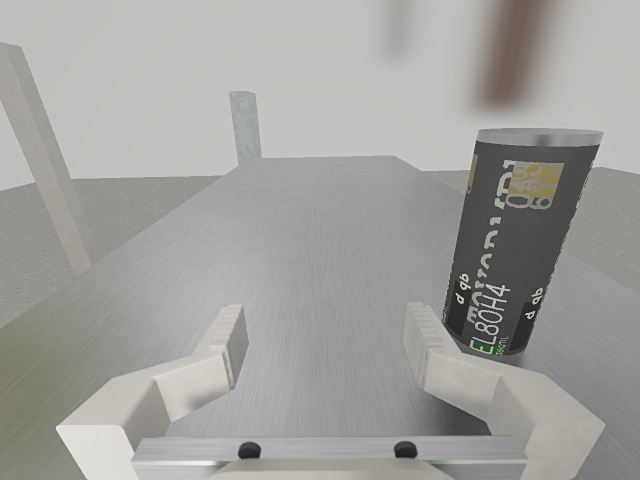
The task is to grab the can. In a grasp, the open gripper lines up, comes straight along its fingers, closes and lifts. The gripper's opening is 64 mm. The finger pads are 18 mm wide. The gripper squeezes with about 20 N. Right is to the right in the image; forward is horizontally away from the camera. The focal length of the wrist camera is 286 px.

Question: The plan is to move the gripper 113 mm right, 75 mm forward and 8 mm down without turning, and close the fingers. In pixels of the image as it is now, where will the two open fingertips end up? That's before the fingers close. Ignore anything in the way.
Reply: (447, 253) and (547, 252)

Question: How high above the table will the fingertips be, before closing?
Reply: 59 mm

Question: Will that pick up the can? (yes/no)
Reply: yes

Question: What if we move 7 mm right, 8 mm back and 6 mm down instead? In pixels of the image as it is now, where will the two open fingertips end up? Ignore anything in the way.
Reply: (262, 351) and (427, 349)

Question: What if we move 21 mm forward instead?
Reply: (257, 294) and (392, 292)
